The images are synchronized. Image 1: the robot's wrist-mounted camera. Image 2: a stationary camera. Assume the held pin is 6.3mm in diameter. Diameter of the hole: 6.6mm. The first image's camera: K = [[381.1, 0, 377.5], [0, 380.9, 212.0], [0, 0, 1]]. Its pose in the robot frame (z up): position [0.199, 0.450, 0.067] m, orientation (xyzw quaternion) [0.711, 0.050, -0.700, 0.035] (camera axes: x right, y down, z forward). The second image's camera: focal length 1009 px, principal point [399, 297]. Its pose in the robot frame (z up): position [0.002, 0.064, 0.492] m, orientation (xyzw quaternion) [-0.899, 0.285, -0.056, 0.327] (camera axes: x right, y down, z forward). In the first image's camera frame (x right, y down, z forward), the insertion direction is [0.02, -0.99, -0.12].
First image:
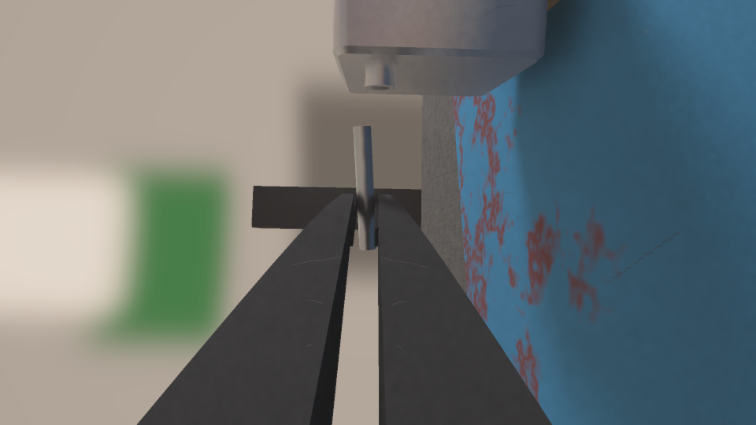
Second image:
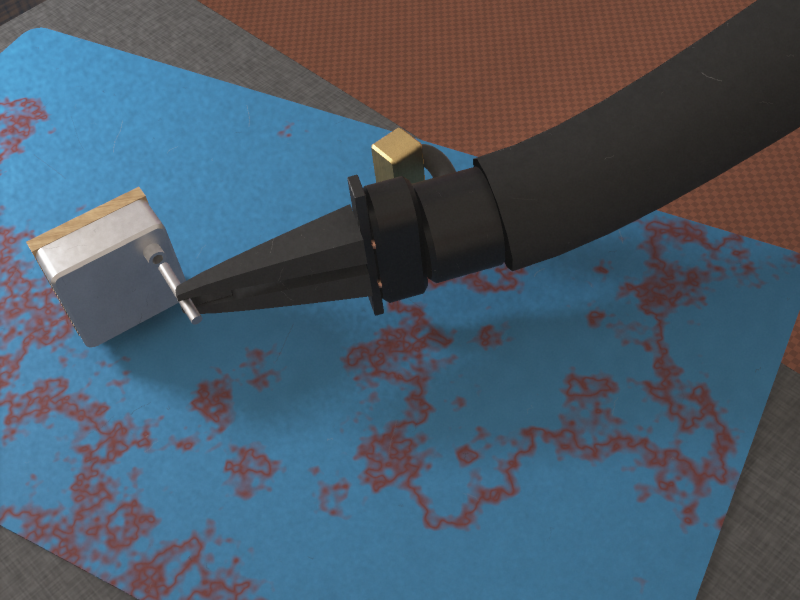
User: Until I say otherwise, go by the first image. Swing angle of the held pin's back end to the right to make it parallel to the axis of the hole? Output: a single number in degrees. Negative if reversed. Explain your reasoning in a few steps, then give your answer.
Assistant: Tip at [362, 126]
30 mm back along its center line: [366, 210]
If it were straight, that would be at [360, 211]
The difference has a component of 5.5 px to the right
At about 2.76 px/mm, that's 5.5 / 2.76 = 2.0 mm
Its back end leans asin(2.0 / 30) = 4° that way, so its tip points to the left
Answer: -4
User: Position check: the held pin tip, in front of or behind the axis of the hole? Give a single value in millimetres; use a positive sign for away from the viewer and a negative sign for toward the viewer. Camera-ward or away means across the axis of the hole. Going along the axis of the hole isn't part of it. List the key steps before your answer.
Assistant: The first image: tip at [362, 126], hole at [380, 88]
The second image: tip at [163, 266], hole at [157, 259]
Let g be the gap along the axis, d the offset away from the first image's camera, and s the offset to the right in the first image
s ≈ -6.2 mm
In the first image it looks 13.0 mm out along the axis: 0.98 g + 0.19 d = 13.0
In the second image it looks 0.5 mm across the axis (right is positive): -0.99 d - 0.15 s = 0.5
Solving: g = 13.2 mm, d = 0.4 mm
Answer: 0.4
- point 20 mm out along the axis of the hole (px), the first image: [379, 146]
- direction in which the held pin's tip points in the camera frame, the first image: [-0.04, -0.99, -0.15]
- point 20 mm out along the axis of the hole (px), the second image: [172, 280]
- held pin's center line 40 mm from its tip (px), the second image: [193, 315]
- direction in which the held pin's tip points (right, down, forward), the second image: [-0.53, -0.68, 0.51]
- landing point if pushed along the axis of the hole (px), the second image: [154, 252]
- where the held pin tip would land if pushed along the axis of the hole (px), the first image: [362, 87]
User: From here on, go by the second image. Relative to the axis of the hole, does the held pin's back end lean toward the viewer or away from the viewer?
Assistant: away
